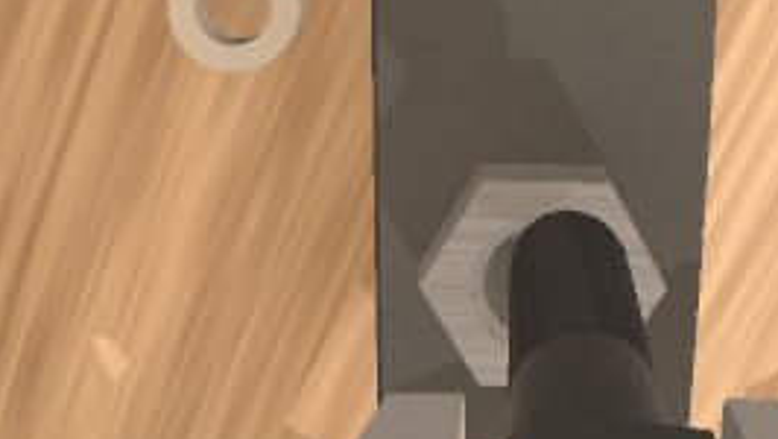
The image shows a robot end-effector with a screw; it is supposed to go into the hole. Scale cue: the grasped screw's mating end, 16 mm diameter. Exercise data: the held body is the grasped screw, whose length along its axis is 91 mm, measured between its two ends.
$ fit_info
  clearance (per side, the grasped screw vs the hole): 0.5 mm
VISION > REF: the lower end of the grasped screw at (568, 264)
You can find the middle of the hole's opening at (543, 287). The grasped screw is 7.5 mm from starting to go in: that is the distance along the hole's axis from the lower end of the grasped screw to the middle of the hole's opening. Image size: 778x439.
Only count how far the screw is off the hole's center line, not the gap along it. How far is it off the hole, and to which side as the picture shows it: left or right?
4 mm to the right
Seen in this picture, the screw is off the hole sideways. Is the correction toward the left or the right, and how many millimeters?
Toward the left, 4 mm
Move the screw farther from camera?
Yes
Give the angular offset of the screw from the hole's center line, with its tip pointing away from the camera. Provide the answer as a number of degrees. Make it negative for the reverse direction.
-1
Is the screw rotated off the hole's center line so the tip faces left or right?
right
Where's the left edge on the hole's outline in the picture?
(484, 298)
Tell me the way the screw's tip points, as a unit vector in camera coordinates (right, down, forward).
[0.06, -0.48, 0.87]
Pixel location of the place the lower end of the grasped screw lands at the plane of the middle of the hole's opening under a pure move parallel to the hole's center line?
(564, 248)
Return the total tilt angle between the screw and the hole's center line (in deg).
2
